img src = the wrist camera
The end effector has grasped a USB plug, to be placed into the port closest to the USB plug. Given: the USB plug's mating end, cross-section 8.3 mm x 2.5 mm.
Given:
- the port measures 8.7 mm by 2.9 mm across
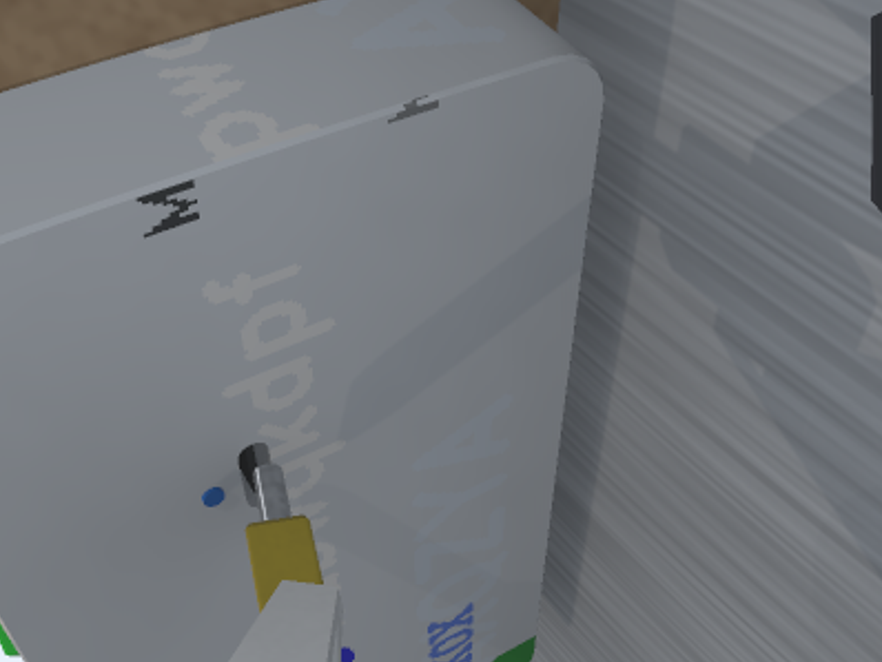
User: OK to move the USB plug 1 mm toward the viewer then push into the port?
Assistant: Not yet. Swing the USB plug's tail end 18° to the right, pivoting on its tip. Then make that move, and push it straight in.
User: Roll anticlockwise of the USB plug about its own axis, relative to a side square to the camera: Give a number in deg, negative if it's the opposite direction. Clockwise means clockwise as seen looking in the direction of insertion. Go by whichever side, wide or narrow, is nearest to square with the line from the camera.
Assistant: 0
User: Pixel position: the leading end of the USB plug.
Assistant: (271, 489)
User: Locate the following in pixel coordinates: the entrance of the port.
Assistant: (257, 476)
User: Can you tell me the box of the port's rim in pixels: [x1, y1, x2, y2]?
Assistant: [237, 443, 276, 506]
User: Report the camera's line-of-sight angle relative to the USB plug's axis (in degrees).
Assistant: 56
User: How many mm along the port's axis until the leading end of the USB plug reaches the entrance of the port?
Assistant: 1 mm
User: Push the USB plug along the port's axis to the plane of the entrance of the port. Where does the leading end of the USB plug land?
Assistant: (263, 478)
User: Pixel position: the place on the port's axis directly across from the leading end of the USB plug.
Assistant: (264, 487)
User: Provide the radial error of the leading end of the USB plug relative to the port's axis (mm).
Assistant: 1
